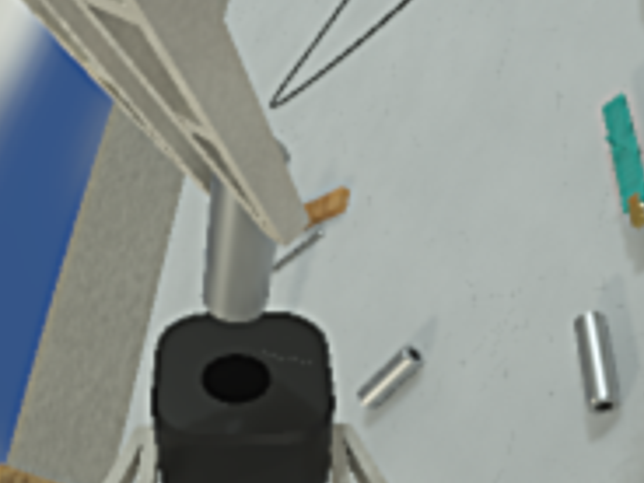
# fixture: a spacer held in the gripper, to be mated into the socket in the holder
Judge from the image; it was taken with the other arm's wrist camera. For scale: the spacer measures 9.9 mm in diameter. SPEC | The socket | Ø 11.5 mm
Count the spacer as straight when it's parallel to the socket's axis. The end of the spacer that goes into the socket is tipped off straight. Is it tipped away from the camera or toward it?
away
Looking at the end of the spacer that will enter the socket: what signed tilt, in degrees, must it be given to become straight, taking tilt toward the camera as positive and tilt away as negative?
7°
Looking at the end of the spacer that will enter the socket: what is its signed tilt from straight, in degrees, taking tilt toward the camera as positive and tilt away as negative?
-7°
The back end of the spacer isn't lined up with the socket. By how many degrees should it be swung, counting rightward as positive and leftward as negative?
-5°
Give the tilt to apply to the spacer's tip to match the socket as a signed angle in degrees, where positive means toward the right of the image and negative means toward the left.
+5°
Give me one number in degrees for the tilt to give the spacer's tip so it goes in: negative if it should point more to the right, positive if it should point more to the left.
-5°
